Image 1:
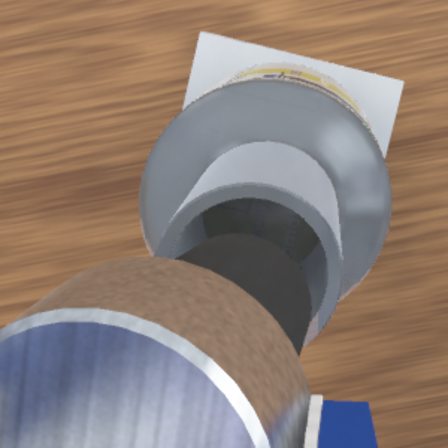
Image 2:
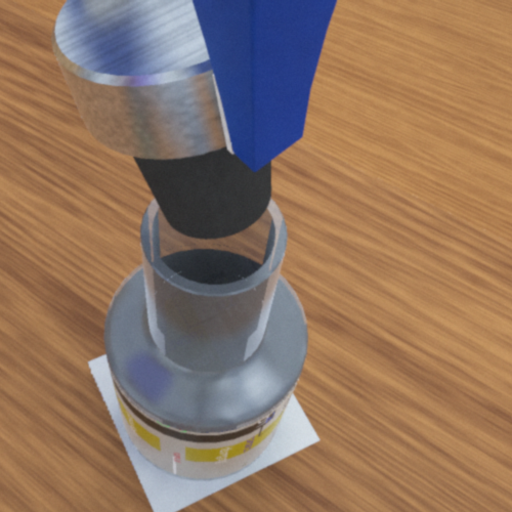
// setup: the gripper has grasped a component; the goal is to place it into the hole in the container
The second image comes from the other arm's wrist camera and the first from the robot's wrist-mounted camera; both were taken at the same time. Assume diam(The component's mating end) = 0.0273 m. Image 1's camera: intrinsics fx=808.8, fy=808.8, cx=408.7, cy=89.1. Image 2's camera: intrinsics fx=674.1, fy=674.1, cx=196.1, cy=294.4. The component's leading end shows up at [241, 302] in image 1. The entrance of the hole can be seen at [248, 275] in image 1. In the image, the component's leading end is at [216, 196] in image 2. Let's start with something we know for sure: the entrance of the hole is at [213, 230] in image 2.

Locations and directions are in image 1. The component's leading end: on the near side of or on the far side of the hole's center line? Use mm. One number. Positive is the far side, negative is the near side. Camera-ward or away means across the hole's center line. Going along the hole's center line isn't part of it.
0.0
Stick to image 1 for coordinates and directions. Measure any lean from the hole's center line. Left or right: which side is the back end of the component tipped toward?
Left
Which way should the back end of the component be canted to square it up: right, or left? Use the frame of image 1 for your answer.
It should be canted right.
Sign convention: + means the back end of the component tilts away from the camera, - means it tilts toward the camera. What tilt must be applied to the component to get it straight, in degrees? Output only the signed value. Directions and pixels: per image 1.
-8
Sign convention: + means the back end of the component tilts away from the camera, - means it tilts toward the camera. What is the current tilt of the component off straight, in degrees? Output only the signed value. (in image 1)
+8
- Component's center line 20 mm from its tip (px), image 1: [190, 367]
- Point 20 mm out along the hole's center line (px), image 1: [236, 319]
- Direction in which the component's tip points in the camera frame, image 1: [0.14, -0.18, 0.97]
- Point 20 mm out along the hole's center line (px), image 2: [218, 174]
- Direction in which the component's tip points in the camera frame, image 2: [0.20, 0.58, 0.79]
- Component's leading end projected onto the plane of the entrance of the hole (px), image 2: [213, 230]
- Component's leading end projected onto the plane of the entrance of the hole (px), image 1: [248, 276]
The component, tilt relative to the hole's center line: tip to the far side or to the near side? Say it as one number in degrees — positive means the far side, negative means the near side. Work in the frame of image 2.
-7
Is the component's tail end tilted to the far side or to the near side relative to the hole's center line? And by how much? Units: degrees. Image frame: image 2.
Far side, 7 degrees
